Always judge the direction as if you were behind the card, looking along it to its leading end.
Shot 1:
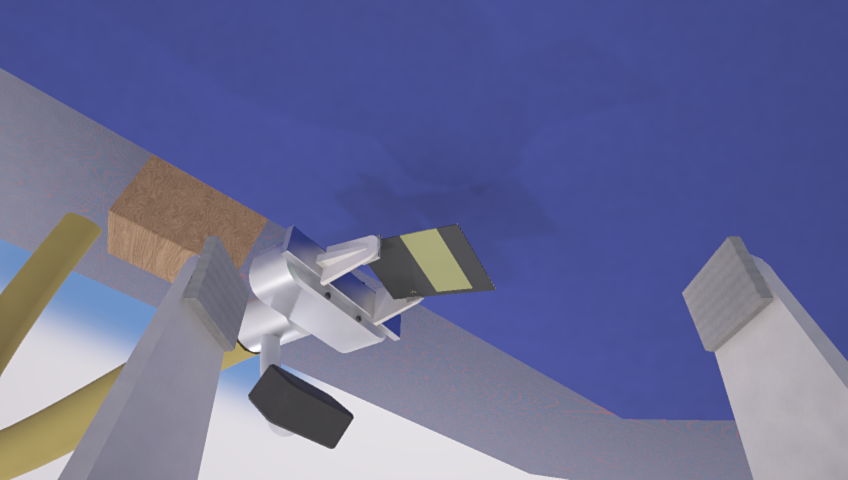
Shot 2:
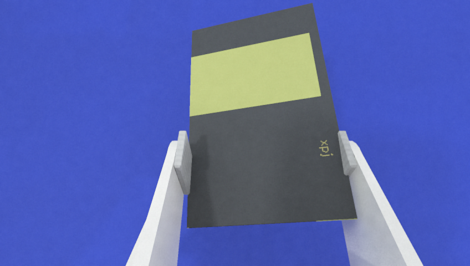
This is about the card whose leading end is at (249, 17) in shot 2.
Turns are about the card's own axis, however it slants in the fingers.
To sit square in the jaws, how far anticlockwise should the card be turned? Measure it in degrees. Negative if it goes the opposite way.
-14.5

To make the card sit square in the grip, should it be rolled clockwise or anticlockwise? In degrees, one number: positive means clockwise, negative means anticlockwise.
14.5
